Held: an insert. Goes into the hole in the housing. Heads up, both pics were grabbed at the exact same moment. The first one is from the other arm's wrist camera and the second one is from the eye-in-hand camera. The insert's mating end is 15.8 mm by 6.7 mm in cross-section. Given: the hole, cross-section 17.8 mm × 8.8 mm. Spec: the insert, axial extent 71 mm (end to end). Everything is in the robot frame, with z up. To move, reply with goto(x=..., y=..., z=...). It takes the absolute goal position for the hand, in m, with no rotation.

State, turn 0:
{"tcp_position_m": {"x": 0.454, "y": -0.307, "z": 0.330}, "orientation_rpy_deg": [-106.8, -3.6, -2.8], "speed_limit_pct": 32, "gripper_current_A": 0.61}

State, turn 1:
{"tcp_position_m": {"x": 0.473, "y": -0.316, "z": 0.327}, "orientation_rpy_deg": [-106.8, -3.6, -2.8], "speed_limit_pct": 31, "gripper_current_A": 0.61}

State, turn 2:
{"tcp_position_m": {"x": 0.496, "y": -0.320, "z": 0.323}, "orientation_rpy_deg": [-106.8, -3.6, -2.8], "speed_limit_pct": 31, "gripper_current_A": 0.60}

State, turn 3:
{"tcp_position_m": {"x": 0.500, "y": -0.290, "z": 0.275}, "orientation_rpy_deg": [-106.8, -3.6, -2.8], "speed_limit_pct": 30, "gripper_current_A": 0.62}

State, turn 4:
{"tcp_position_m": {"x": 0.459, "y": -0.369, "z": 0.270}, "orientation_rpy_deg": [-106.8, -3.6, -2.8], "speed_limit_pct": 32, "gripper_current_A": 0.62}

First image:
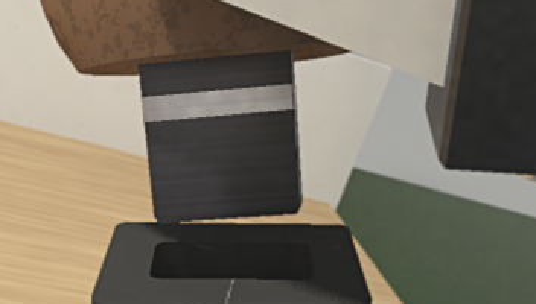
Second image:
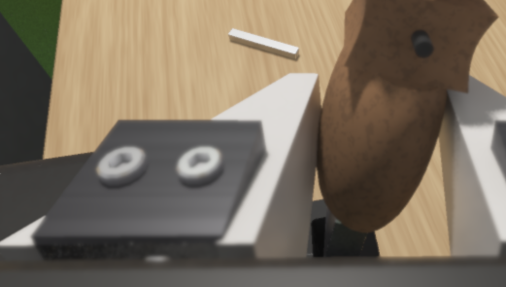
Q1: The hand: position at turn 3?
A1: {"x": 0.500, "y": -0.290, "z": 0.275}
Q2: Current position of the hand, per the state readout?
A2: {"x": 0.459, "y": -0.369, "z": 0.270}
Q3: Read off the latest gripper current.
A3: 0.62 A
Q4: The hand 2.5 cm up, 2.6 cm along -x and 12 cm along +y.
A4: goto(x=0.433, y=-0.249, z=0.295)
